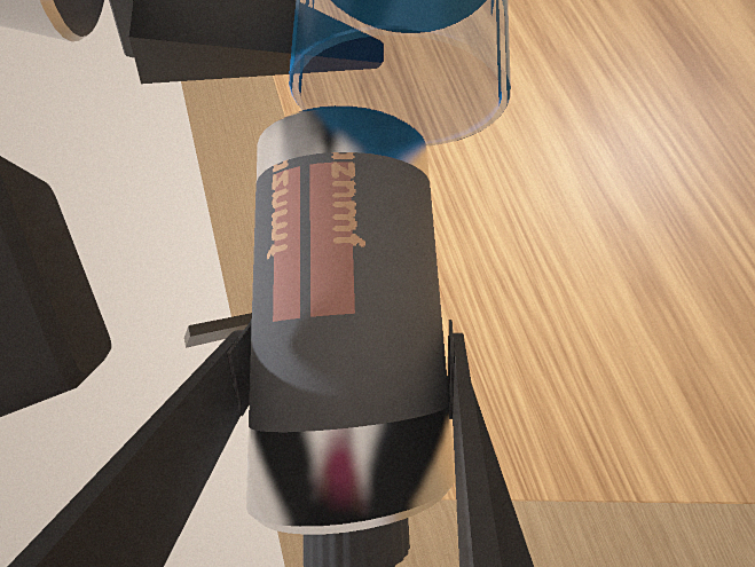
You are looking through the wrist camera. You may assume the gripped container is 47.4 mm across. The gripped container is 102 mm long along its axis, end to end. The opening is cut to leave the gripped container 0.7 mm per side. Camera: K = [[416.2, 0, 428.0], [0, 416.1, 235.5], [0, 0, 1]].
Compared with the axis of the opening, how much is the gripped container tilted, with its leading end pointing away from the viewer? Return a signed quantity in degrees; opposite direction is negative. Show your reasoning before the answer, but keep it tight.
If it were straight, the gripped container would be seen about 67° from end-on
It's seen about 62° from end-on
Its back end leans 67 - 62 = 5° toward the viewer, so its leading end points away from the viewer
Final answer: 5
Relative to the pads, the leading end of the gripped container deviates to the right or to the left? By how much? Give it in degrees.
5° left
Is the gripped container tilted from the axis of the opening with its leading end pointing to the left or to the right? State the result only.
left
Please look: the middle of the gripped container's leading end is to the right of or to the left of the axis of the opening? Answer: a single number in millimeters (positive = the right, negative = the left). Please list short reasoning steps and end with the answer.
Leading end at (345, 148), opening at (401, 102)
Gap along the axis ≈ 3.4 mm
Pushed straight in, it lands at (346, 137)
Its miss has a component of 53.6 px to the left
Scale that way ≈ 3.74 px/mm
Offset = 53.6 / 3.74 = 14.3 mm
Final answer: -14.3
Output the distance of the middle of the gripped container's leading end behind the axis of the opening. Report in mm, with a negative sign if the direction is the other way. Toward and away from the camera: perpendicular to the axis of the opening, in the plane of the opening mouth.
22.3
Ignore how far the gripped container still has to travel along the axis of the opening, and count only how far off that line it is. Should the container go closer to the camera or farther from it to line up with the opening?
Closer
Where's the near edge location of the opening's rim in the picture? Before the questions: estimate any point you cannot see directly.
(413, 36)
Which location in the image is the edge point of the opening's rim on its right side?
(496, 111)
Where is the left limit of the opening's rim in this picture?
(299, 93)
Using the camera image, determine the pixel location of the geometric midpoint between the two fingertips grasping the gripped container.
(354, 347)
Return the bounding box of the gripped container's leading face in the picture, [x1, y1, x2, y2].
[266, 105, 419, 178]
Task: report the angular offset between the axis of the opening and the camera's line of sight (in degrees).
60
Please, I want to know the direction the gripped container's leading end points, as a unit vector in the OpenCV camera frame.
[-0.08, -0.96, 0.27]
